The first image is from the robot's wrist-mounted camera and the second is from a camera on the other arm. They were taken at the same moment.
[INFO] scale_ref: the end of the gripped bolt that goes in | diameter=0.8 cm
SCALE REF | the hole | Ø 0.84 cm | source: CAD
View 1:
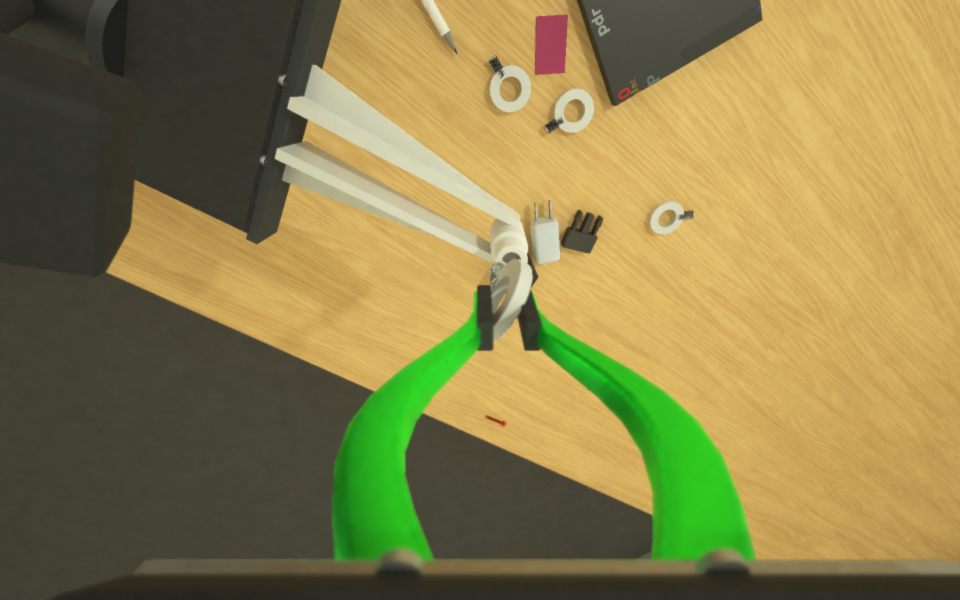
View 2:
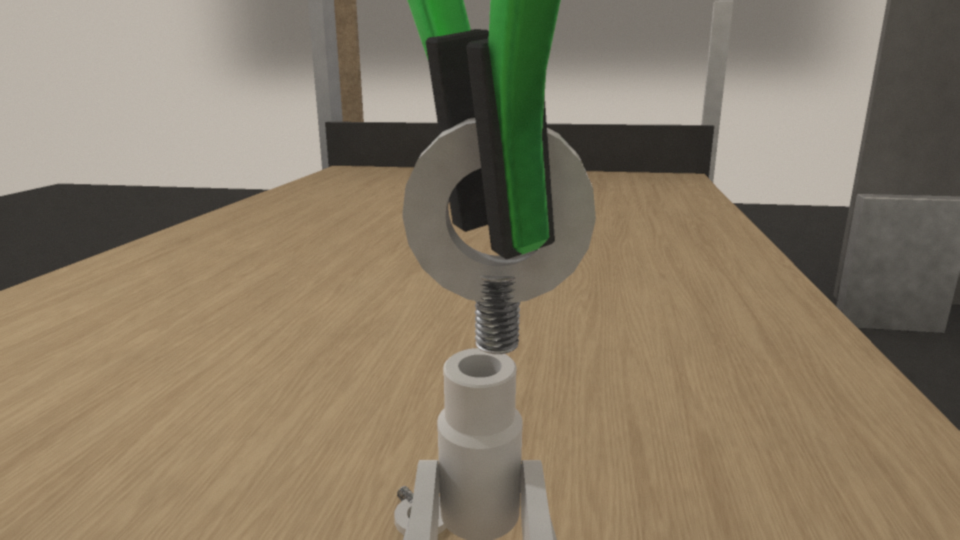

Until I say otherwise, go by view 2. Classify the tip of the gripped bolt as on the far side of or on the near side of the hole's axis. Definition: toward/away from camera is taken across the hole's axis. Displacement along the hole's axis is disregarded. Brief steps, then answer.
View 2: tip at [497, 344], hole at [480, 365]
View 1: tip at [499, 269], hole at [511, 261]
Let g be the gap along the axis, d the offset away from view 2's camera, and s the offset to the right in view 2
s ≈ 3.1 mm
In view 2 it looks 3.8 mm out along the axis: 0.85 g + 0.53 d - 0.01 s = 3.8
In view 1 it looks -5.5 mm across the axis (right is positive): 0.77 d - 0.64 s = -5.5
Solving: g = 7.4 mm, d = -4.6 mm
So: Near side
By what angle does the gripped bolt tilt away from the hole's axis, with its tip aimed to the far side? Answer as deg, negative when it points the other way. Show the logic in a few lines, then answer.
If it were straight, the gripped bolt would be seen about 60° from end-on
It's seen about 60° from end-on
Its tail end leans 60 - 60 = 0°
So: 0
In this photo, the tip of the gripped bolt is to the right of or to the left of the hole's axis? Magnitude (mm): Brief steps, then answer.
Tip at [497, 344], hole at [480, 365]
Gap along the axis ≈ 7.4 mm
Pushed straight in, it lands at [496, 379]
Its miss has a component of 16.7 px right
Scale that way ≈ 5.34 px/mm
Offset = 16.7 / 5.34 = 3.1 mm
So: 3.1 mm right
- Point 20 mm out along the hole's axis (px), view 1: [515, 283]
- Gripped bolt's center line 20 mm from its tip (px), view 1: [501, 293]
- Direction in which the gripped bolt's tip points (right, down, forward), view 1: [0.00, -0.51, 0.86]
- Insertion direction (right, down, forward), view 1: [0.00, -0.51, 0.86]
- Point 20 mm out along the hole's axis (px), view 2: [480, 269]
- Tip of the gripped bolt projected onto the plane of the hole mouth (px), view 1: [498, 262]
